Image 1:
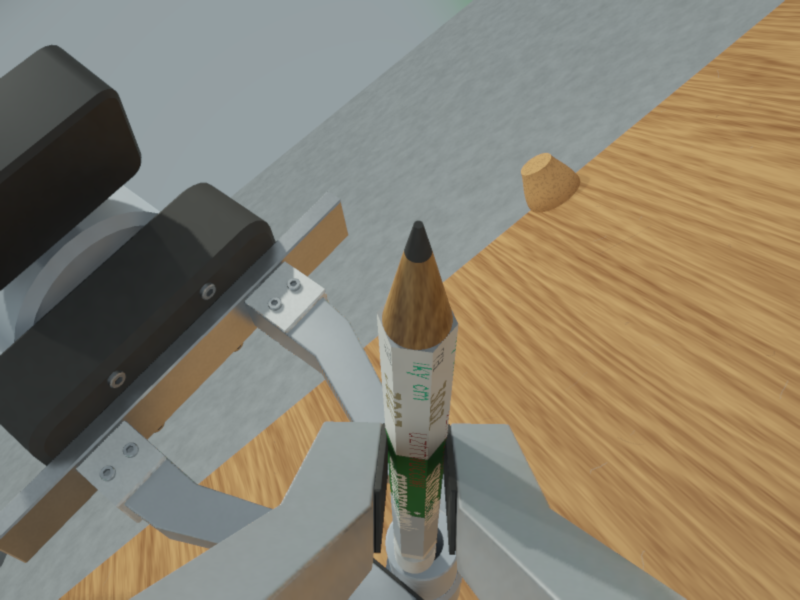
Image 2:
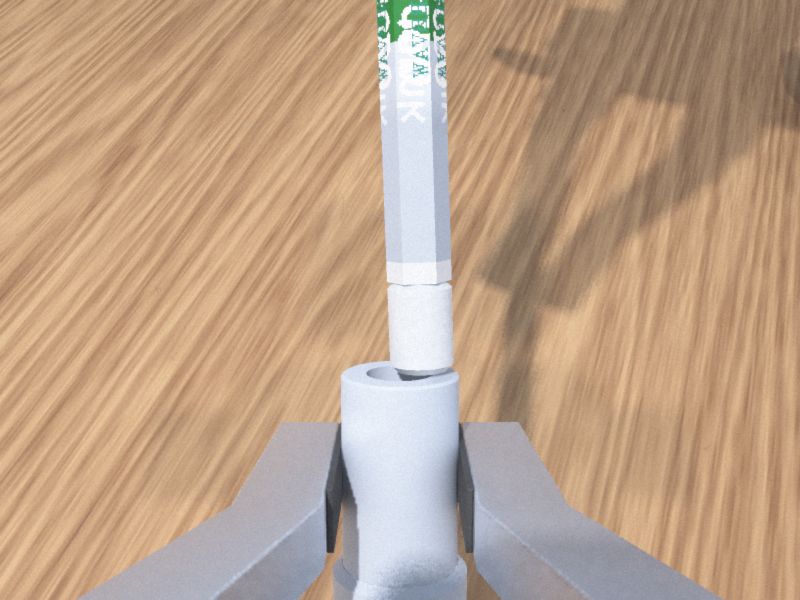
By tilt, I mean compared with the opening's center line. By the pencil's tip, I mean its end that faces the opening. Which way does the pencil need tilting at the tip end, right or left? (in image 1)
Right
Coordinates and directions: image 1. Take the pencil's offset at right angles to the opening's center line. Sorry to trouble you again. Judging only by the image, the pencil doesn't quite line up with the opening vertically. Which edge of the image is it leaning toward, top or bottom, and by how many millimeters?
Bottom, 2.7 mm
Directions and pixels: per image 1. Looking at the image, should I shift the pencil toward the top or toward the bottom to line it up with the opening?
Shift it toward the top of the image.
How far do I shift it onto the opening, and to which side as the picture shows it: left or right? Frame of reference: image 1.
1.8 mm to the right
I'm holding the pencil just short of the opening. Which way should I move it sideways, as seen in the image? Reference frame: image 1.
Right.
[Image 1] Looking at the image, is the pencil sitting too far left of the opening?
Yes
